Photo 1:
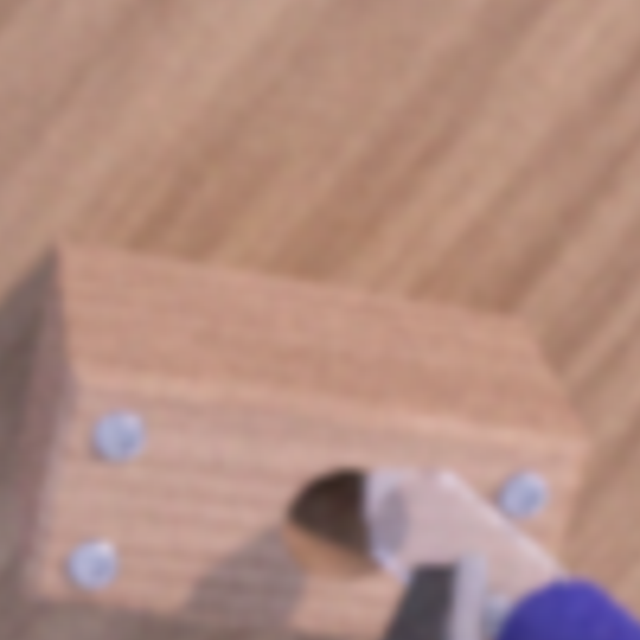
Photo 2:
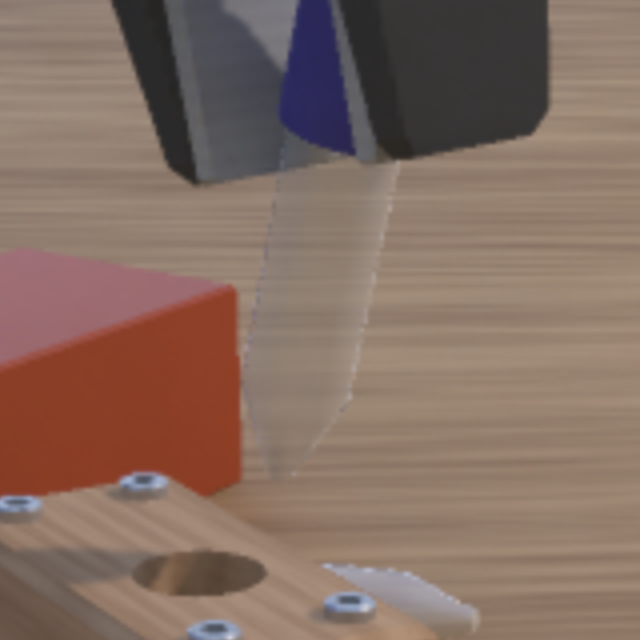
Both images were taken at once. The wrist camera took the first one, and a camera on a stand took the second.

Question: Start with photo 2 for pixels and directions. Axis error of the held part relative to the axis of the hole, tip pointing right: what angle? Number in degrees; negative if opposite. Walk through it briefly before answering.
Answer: Tip at [278, 474]
30 mm back along its center line: [341, 153]
If it were straight, that would be at [269, 122]
The difference has a component of 69.4 px right
At about 12.28 px/mm, that's 69.4 / 12.28 = 5.7 mm
Its rear end leans asin(5.7 / 30) = 11° that way, so its tip points left
=> -11
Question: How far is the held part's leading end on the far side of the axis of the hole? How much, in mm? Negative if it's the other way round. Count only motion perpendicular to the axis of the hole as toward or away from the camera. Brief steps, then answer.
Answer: Photo 2: tip at [278, 474], hole at [199, 573]
Photo 1: tip at [378, 482], hole at [346, 525]
Let g be the gap along the axis, d the offset away from photo 2's camera, and s the offset to the right in photo 2
s ≈ 7.2 mm
In photo 2 it looks 8.4 mm out along the axis: 0.94 g + 0.34 d - 0.01 s = 8.4
In photo 1 it looks -2.8 mm out along the axis: 0.46 g - 0.74 d - 0.49 s = -2.8
Solving: g = 7.6 mm, d = 3.8 mm
=> 3.8
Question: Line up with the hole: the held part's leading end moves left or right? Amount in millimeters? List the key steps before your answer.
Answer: Tip at [278, 474], hole at [199, 573]
Gap along the axis ≈ 7.7 mm
Pushed straight in, it lands at [280, 557]
Its miss has a component of 81.6 px right
Scale that way ≈ 11.42 px/mm
Offset = 81.6 / 11.42 = 7.1 mm
=> 7.1 mm left
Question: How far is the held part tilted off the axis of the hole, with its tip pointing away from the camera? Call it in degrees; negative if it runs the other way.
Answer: 12
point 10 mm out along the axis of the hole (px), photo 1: [361, 575]
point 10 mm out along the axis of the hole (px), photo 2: [194, 462]
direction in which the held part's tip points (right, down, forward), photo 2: [-0.23, 0.76, 0.61]
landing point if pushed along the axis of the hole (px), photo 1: [366, 447]
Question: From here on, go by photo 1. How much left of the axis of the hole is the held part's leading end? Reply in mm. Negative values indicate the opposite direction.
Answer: -4.0
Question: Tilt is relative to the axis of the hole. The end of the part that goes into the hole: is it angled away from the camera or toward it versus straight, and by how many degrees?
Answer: Toward the camera, 5°
